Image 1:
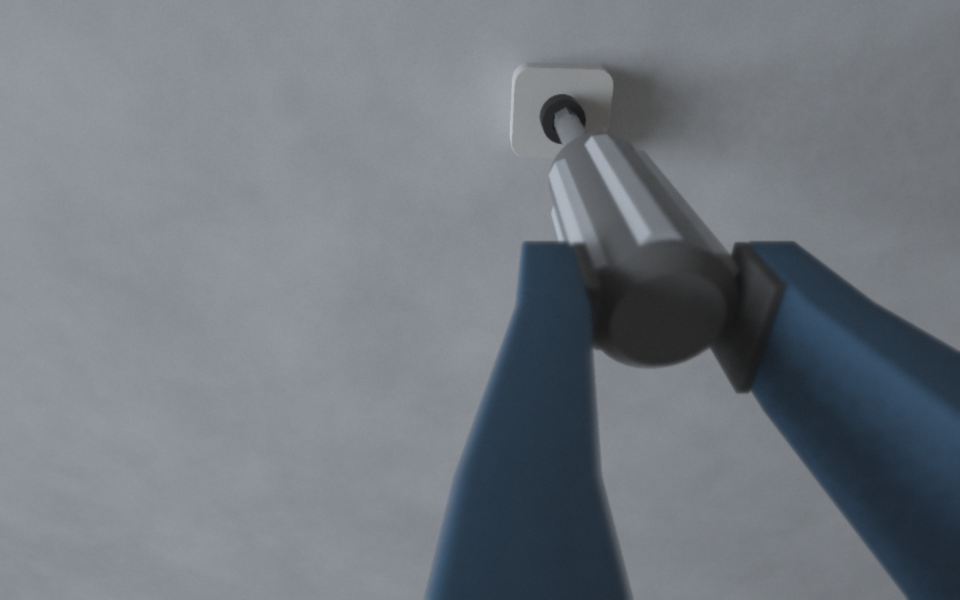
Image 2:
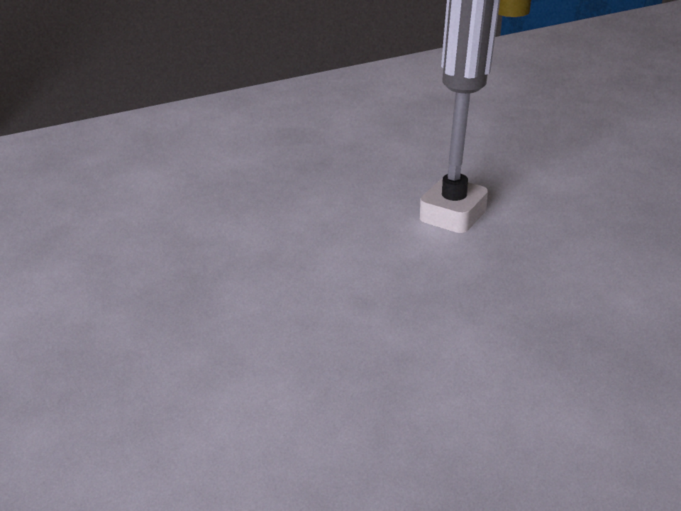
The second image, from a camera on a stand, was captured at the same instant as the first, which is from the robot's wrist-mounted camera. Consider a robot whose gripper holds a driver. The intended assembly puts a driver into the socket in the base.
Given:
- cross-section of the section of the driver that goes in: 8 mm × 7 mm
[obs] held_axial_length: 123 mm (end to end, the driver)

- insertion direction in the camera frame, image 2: [0.04, 0.82, 0.58]
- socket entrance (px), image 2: [455, 178]
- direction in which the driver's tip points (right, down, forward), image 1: [0.00, -0.54, 0.84]
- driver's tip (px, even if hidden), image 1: [564, 119]
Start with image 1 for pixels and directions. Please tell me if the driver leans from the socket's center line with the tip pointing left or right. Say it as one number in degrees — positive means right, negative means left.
-1
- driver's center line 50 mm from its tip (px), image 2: [462, 98]
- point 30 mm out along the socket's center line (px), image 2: [458, 132]
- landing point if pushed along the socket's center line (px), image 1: [564, 118]
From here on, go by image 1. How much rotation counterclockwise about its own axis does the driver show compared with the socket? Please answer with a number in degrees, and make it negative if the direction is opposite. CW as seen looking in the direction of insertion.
1
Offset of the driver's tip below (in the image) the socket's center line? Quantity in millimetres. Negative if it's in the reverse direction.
-1
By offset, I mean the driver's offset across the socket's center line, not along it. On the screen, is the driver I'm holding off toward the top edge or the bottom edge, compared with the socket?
top
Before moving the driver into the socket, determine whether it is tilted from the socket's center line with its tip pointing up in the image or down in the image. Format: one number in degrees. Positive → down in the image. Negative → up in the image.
-2
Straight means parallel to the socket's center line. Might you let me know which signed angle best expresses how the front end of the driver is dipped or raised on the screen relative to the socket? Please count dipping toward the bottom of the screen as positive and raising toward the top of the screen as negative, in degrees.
-2°
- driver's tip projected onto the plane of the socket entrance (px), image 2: [453, 178]
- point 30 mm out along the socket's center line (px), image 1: [576, 144]
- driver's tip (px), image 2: [453, 177]
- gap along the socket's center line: 0 mm
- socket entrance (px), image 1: [564, 122]
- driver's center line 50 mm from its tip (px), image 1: [588, 166]
